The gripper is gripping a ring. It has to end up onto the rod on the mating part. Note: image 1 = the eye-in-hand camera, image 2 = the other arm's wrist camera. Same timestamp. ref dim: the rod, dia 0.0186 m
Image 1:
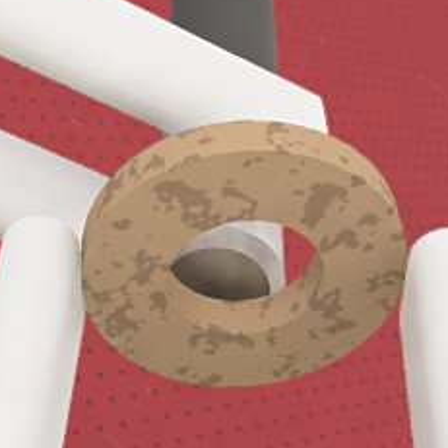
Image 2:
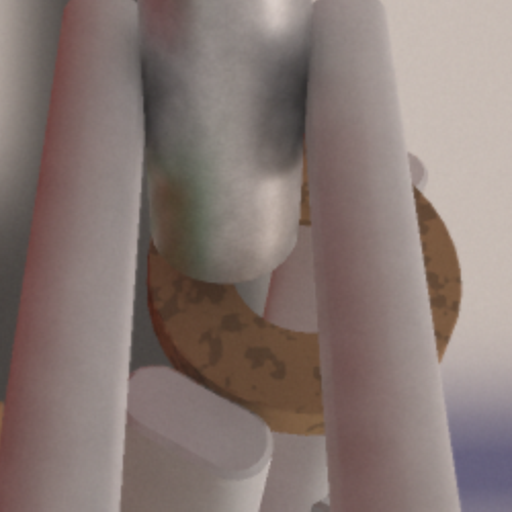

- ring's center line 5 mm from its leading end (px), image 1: (244, 274)
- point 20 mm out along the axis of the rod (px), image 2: (224, 330)
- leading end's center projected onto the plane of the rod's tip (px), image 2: (306, 246)
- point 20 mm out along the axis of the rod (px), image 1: (213, 394)
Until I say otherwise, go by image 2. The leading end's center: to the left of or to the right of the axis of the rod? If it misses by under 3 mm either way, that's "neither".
right
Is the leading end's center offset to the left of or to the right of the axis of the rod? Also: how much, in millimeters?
10 mm right
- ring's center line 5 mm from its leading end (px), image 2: (301, 283)
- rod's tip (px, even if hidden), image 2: (224, 234)
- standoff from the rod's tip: 3 mm
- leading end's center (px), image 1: (241, 246)
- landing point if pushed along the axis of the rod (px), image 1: (241, 231)
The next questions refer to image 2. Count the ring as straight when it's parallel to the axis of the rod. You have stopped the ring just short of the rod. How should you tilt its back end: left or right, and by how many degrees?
Right, 4°
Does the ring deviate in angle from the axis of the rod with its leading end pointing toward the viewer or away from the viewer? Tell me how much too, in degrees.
8° toward
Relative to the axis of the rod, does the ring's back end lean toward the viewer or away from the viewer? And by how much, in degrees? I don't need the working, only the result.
8° away
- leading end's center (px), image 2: (305, 263)
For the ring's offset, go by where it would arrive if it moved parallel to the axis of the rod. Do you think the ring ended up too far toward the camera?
Yes
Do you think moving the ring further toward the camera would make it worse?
Yes
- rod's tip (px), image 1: (215, 291)
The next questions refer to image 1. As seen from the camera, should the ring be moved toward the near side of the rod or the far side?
far
